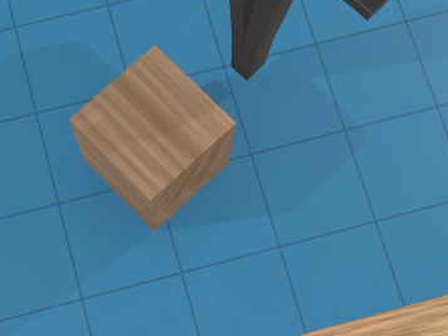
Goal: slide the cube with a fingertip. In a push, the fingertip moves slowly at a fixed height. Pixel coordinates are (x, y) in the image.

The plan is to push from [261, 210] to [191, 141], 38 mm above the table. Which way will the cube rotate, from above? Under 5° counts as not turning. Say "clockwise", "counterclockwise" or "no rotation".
counterclockwise
